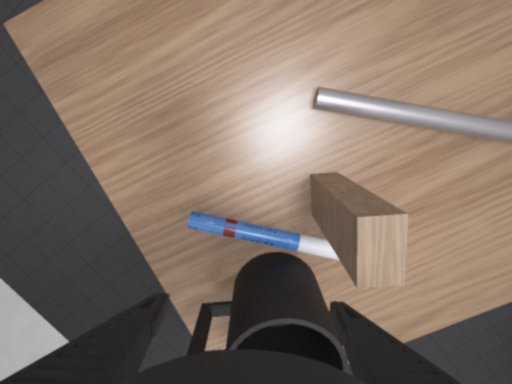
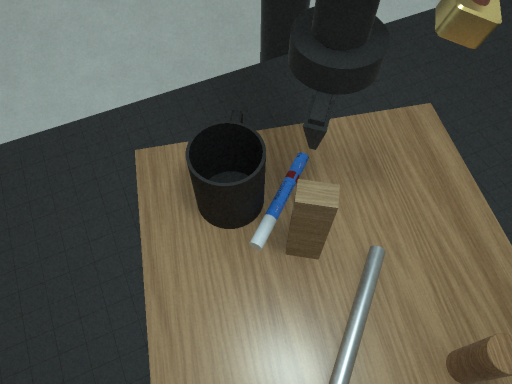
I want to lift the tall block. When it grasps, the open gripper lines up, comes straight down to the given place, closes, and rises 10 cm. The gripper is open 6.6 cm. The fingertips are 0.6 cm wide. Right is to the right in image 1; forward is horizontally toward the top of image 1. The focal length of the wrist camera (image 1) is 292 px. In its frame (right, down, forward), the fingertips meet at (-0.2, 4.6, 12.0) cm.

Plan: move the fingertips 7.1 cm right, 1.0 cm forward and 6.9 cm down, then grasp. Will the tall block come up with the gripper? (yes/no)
yes

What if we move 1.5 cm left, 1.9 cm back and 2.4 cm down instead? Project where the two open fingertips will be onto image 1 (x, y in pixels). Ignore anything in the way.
(155, 305) and (285, 312)

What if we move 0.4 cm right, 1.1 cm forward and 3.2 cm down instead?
(194, 243) and (322, 249)

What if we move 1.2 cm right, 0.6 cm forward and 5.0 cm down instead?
(214, 238) and (328, 244)

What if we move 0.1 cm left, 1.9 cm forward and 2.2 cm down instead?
(178, 235) and (318, 243)

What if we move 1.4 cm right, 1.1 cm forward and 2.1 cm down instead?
(210, 252) and (348, 259)

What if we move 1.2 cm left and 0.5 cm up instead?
(134, 307) and (301, 315)

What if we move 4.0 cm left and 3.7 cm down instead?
(113, 259) and (237, 265)

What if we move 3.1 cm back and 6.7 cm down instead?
(201, 282) and (301, 287)
